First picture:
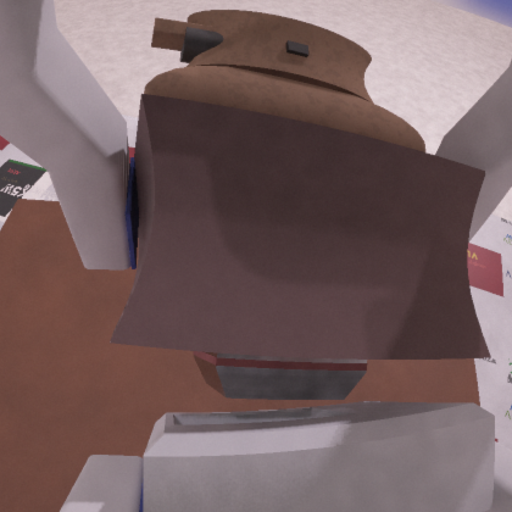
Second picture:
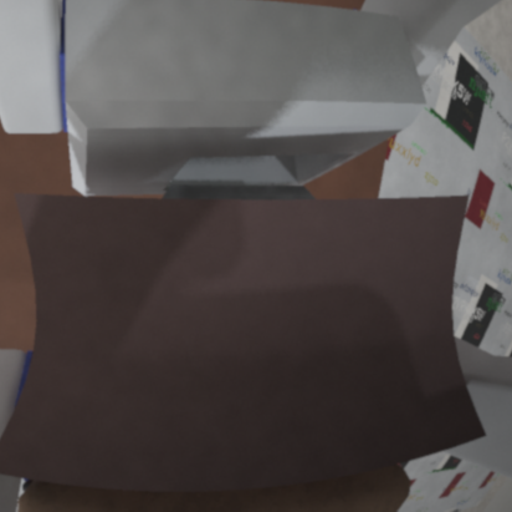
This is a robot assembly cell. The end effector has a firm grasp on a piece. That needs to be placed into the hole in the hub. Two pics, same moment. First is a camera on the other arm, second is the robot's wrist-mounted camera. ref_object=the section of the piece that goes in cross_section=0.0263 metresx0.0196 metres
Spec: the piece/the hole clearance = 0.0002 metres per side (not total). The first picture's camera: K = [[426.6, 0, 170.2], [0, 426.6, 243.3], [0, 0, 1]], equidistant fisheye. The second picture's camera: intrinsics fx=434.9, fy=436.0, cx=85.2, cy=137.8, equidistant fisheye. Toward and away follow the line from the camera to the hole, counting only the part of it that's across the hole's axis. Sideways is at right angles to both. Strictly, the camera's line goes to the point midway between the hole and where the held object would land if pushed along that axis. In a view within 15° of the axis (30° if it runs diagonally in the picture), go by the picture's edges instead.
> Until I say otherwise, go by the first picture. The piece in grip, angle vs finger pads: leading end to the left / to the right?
left
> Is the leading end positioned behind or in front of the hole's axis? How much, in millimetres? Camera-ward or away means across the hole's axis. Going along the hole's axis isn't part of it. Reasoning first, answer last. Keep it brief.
The first picture: leading end at [272, 392], hole at [255, 416]
The second picture: leading end at [229, 202], hole at [255, 173]
Let g be the gap along the axis, d the offset away from the first picture's camera, and s the offset to the right in the first picture
s ≈ 3.0 mm
In the first picture it looks 4.3 mm out along the axis: 1.0 g + 0.09 d = 4.3
In the second picture it looks -4.8 mm across the axis (right is positive): -0.59 d - 0.81 s = -4.8
Solving: g = 3.9 mm, d = 4.0 mm
=> behind, 4.0 mm
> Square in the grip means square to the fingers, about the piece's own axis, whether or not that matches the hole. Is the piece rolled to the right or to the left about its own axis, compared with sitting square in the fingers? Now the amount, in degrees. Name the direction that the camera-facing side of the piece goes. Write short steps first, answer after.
Across its leading end, its midline runs from [215, 390] to [323, 392]
Square in the fingers, that would run from [214, 388] to [326, 393]
So it's rolled about 7° to the right
=> right, 7°
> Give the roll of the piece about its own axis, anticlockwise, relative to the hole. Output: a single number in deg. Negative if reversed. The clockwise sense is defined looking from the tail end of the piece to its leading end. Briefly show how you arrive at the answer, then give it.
Across its leading end, its midline runs from [215, 390] to [323, 392]
Matched to the hole, that would run from [214, 388] to [326, 394]
So it's rolled about 7° anticlockwise
=> 7
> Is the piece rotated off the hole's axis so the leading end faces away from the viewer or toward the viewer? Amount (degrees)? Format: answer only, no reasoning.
away, 7°
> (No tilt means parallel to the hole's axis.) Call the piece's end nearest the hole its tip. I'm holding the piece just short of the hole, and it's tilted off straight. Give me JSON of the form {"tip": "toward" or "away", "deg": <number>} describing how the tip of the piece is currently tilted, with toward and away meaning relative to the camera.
{"tip": "away", "deg": 7}
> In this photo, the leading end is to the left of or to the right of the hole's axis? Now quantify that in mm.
right, 3.0 mm
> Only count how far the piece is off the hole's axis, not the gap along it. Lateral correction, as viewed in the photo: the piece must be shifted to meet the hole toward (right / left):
Left
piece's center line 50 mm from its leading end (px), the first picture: [286, 130]
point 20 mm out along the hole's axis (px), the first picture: [251, 302]
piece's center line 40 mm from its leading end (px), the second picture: [225, 448]
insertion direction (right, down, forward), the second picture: [-0.02, -0.95, 0.32]
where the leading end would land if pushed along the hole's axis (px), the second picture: [227, 179]
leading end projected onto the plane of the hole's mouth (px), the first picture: [272, 413]
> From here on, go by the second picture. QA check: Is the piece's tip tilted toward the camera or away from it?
The tip is tilted 10° away from the camera.
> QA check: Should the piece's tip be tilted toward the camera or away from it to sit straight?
The tip should be tilted 10° toward the camera.
